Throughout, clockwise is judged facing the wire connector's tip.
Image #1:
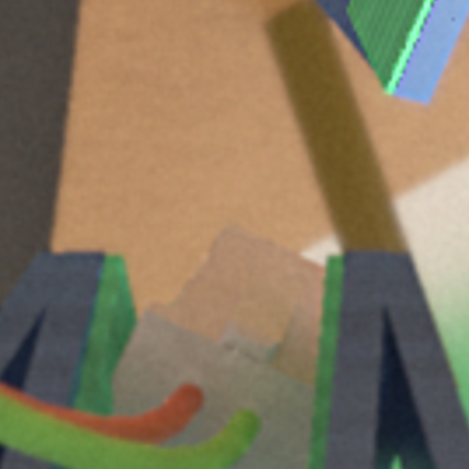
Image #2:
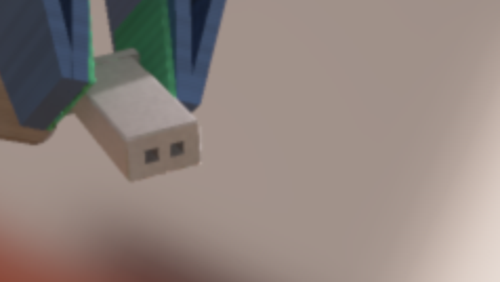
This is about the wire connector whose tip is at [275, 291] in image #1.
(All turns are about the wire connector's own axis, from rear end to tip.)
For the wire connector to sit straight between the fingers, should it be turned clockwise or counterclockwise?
clockwise
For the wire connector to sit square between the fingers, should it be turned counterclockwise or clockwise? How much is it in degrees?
25° clockwise
